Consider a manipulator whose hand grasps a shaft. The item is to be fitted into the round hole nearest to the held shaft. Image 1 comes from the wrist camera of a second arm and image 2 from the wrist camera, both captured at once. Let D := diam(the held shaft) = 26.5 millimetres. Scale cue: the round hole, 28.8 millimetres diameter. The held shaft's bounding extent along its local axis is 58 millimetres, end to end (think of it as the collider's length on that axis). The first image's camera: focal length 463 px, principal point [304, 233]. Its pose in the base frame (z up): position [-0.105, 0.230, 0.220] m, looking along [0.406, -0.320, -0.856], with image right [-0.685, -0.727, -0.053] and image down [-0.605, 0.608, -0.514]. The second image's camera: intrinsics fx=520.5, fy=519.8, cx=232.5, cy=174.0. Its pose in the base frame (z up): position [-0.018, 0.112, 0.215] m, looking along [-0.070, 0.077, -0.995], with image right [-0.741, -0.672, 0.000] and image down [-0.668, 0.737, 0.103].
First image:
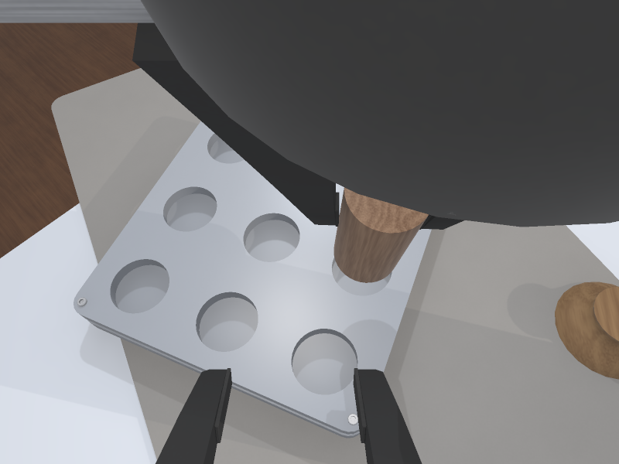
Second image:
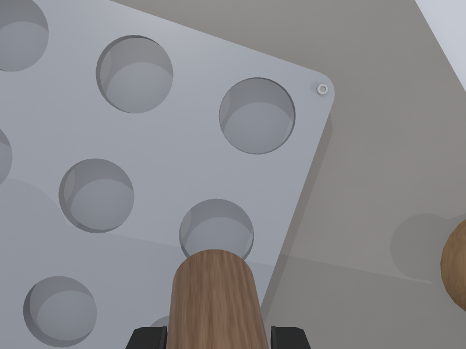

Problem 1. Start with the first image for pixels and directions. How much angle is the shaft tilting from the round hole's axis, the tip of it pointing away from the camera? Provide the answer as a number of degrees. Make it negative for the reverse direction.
10.2
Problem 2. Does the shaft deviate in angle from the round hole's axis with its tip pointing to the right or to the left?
Left
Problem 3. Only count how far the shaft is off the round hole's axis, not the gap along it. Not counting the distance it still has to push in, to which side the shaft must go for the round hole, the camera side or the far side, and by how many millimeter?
To the far side, 9.1 mm.
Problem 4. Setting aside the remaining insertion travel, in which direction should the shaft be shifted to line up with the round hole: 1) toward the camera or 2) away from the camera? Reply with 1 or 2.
2
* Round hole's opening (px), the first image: [361, 268]
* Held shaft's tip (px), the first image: [365, 251]
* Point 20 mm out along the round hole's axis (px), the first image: [364, 247]
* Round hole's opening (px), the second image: [216, 235]
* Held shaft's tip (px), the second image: [213, 286]
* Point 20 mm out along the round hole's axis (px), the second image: [214, 248]
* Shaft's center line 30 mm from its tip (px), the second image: [216, 342]
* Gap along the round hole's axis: 33.5 mm
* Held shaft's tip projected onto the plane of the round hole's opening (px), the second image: [216, 259]
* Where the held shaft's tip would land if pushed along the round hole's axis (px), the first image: [361, 285]
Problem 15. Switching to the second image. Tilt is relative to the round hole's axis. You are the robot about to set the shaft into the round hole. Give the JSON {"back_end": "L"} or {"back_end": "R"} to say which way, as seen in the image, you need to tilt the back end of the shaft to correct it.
{"back_end": "L"}
